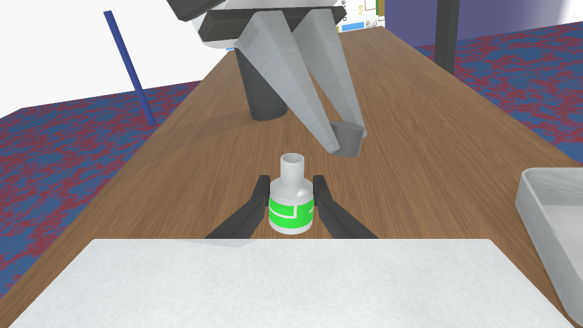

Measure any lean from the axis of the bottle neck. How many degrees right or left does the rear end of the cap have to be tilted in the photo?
6.2° left.
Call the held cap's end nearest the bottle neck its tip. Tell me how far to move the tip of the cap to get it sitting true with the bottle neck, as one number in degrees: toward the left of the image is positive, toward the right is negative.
-6.2°
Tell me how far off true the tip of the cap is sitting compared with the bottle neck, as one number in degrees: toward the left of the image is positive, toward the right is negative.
6.2°
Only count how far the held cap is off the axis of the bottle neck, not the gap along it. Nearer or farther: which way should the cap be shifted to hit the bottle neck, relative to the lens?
Nearer
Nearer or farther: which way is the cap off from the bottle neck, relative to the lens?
Farther
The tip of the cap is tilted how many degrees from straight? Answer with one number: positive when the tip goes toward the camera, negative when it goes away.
+10.1°
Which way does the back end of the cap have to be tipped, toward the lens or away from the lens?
Toward the lens
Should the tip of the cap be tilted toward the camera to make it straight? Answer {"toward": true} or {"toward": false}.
{"toward": false}
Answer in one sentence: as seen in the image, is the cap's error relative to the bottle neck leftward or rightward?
Its error is rightward.
